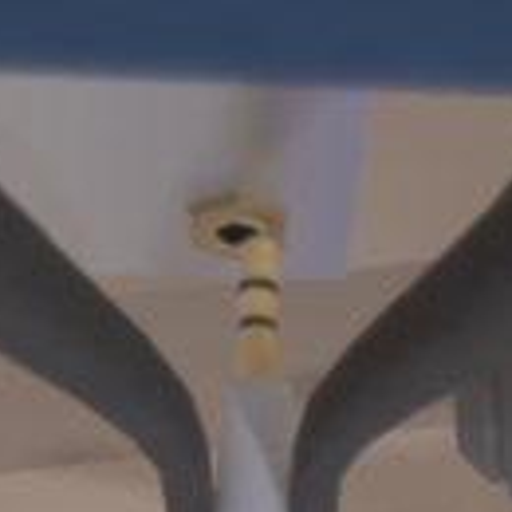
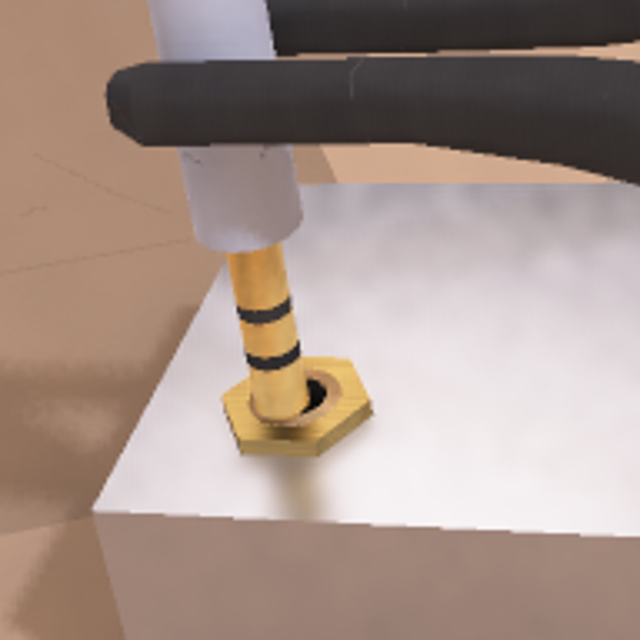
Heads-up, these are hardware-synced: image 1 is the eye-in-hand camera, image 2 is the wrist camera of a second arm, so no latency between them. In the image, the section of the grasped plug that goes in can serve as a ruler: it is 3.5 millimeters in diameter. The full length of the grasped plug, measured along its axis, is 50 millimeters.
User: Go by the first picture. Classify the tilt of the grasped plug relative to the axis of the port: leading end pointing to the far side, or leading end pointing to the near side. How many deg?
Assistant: 1 degree to the far side

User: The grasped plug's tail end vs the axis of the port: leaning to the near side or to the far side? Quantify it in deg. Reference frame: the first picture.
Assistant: 1 degree to the near side

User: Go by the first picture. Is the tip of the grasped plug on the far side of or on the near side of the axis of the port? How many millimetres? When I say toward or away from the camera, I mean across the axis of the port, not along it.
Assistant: 0.1 mm to the far side
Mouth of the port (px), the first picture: [237, 233]
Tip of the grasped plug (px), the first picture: [259, 241]
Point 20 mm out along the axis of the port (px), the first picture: [235, 449]
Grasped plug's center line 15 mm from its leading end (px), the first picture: [255, 401]
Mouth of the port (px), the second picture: [295, 397]
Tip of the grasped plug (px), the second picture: [283, 408]
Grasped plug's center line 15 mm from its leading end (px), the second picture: [246, 209]
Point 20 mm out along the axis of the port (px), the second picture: [240, 133]
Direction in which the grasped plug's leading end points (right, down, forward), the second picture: [0.15, 0.90, 0.41]
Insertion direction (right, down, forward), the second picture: [0.17, 0.89, 0.42]
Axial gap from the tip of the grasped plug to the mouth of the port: 0.6 mm
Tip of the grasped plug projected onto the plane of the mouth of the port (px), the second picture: [285, 416]
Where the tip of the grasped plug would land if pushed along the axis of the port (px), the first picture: [259, 235]

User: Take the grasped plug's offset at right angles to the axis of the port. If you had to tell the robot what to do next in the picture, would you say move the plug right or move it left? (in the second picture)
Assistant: I'd say move it right.

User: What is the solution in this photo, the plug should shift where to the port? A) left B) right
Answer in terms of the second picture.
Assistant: B
